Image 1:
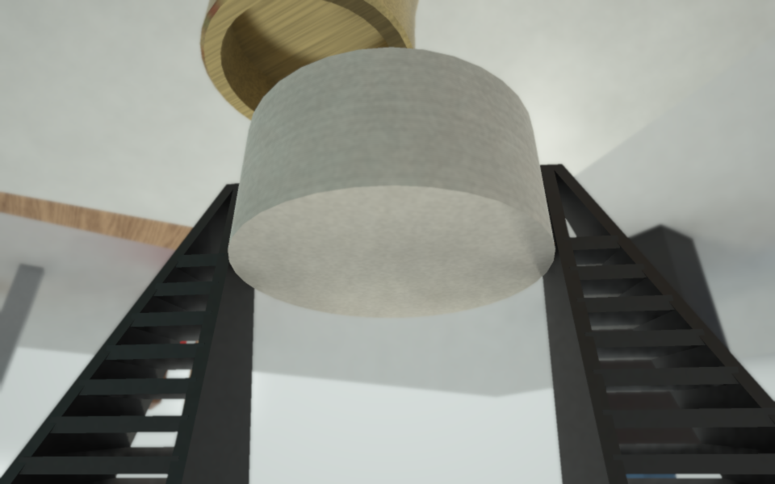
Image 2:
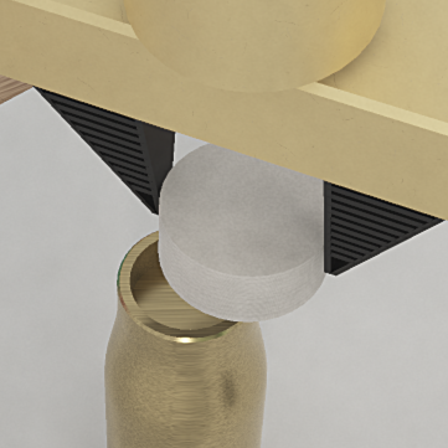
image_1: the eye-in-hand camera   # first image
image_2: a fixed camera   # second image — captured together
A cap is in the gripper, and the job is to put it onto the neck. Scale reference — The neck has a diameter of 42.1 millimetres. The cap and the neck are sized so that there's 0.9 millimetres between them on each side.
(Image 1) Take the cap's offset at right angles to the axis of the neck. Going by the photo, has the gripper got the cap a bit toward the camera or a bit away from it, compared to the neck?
A bit toward the camera, 4 mm.
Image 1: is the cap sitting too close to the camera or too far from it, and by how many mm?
too close to the camera, 4 mm
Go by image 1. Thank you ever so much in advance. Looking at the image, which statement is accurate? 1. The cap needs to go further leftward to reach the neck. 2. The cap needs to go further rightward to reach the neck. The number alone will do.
1
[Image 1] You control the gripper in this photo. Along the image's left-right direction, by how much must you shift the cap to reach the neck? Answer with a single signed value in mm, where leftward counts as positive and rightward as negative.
+16 mm
